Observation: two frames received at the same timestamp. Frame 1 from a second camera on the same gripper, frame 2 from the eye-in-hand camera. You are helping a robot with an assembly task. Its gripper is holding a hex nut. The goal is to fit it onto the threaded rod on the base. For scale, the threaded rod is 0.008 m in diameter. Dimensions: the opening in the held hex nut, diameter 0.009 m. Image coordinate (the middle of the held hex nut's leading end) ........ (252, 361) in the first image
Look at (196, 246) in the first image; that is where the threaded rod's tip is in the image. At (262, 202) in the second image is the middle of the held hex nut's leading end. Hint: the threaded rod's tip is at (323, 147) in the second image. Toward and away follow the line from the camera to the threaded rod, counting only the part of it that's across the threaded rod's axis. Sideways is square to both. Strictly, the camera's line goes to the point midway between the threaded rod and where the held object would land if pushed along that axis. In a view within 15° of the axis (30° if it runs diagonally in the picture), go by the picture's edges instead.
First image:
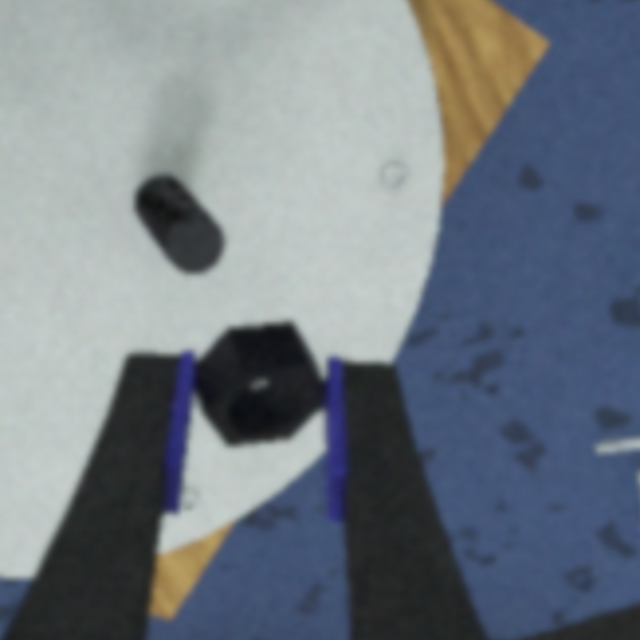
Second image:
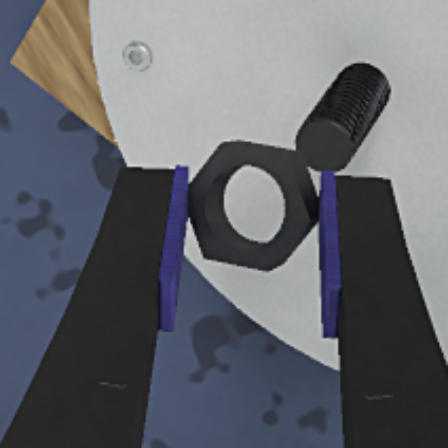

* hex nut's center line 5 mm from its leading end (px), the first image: (263, 395)
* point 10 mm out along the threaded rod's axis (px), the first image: (218, 274)
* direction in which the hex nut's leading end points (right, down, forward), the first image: [-0.23, -0.79, 0.56]
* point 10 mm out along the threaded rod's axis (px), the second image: (298, 183)
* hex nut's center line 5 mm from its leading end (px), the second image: (249, 205)
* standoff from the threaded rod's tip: 24.0 mm
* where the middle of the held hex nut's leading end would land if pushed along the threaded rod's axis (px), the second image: (326, 111)
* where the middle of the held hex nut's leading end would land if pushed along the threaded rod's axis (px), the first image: (195, 284)

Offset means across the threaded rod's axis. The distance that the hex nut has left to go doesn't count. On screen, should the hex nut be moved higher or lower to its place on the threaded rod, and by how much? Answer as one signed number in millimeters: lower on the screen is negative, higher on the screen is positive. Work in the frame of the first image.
+5.0 mm

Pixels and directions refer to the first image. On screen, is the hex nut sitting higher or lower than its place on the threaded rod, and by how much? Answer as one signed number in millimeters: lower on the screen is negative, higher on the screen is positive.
-5.0 mm

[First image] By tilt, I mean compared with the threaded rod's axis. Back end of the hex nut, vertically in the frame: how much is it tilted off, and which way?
24°, down

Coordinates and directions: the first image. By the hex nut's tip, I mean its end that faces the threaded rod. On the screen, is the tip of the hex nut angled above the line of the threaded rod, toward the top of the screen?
Yes

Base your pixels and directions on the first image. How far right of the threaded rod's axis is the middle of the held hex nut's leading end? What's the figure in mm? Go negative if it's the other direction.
-0.2
